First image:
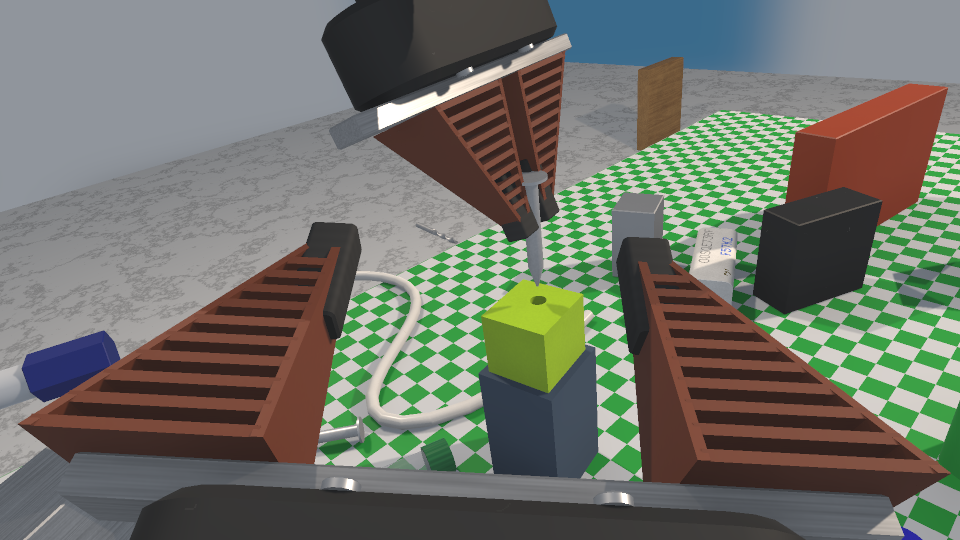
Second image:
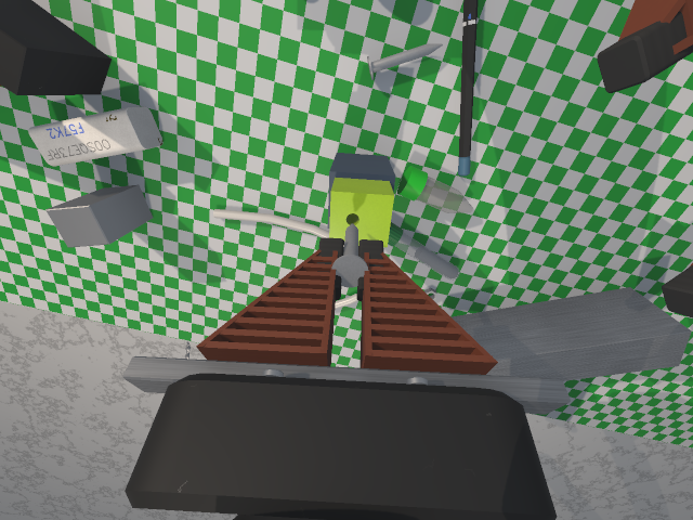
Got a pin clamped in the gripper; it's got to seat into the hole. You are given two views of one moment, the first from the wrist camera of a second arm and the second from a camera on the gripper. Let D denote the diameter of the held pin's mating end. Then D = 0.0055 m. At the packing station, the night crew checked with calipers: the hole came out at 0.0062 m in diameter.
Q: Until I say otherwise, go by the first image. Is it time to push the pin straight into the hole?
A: Yes. It's lined up and straight, so guide it straight in.
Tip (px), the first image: (537, 286)
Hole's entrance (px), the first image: (538, 300)
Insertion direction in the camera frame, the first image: [0.12, 0.87, 0.48]
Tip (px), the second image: (352, 224)
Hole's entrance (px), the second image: (352, 219)
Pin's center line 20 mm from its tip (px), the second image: (351, 243)
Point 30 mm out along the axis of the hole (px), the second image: (351, 248)
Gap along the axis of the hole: 6.2 mm
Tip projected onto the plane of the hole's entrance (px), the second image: (352, 219)
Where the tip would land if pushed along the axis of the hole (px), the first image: (538, 300)
